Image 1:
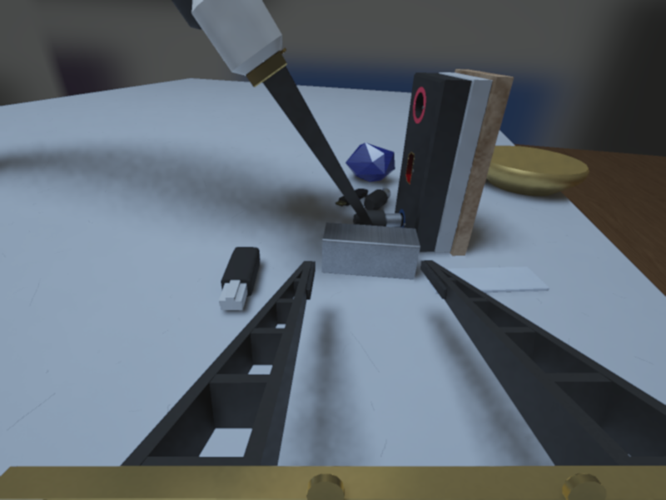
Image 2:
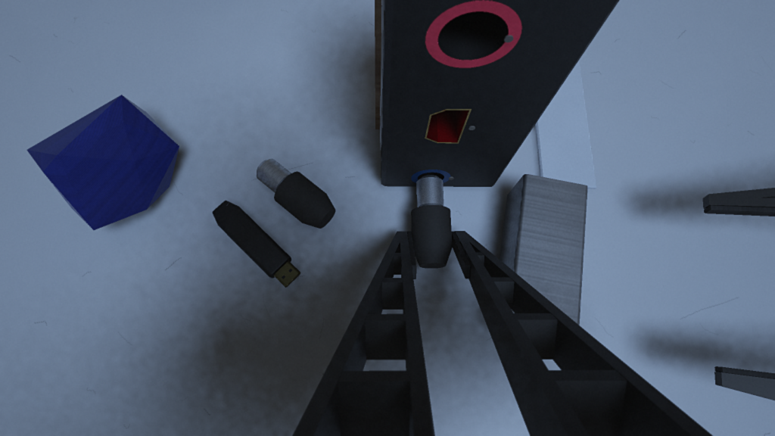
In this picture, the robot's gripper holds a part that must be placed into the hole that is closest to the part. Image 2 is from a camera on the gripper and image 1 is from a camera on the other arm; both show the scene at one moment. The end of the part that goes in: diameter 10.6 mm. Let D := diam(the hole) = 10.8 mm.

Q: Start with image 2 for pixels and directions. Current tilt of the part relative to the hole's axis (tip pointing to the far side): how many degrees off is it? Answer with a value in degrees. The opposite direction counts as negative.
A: 0
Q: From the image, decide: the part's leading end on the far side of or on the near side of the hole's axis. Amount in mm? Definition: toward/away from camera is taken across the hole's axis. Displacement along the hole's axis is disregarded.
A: 1 mm to the far side
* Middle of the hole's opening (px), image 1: [401, 219]
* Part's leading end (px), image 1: [401, 220]
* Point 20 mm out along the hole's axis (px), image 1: [375, 220]
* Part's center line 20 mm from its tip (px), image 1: [375, 220]
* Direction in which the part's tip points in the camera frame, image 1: [0.99, -0.03, 0.13]
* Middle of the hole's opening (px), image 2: [430, 177]
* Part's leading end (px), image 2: [429, 178]
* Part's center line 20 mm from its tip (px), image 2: [431, 226]
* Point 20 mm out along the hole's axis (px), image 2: [432, 225]
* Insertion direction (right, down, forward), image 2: [0.00, -0.95, 0.31]
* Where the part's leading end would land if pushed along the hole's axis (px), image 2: [429, 178]
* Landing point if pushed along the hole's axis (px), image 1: [401, 220]
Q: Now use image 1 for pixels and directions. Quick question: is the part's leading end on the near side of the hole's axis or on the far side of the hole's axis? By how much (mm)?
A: 1 mm to the far side
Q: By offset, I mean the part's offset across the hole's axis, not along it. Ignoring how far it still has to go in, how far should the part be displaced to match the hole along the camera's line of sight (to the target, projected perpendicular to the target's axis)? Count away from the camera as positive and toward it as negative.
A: -1 mm
